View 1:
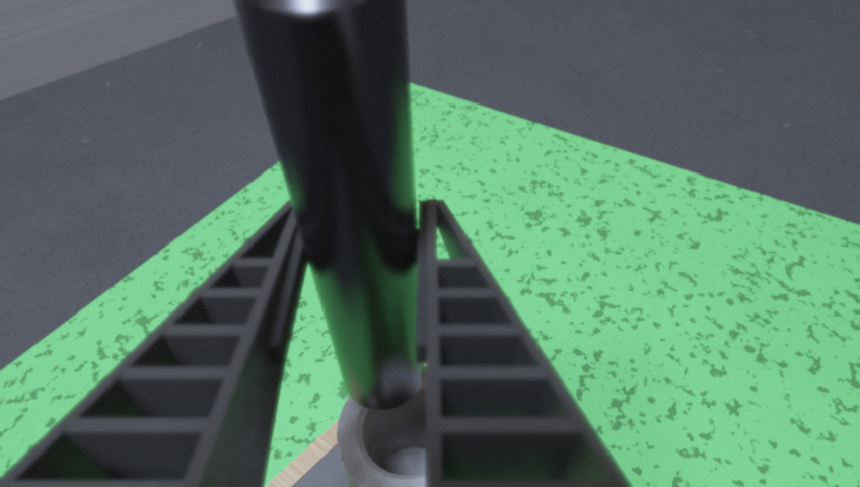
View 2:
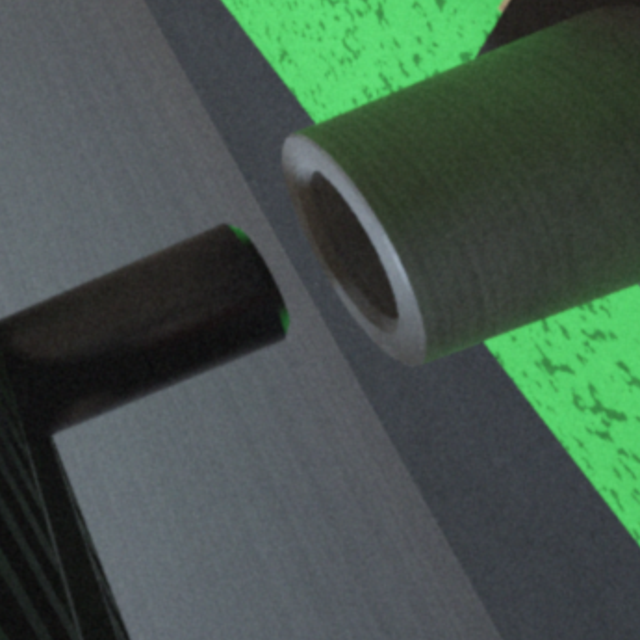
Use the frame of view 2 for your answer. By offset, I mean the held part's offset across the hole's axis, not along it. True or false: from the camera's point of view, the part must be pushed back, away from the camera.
False
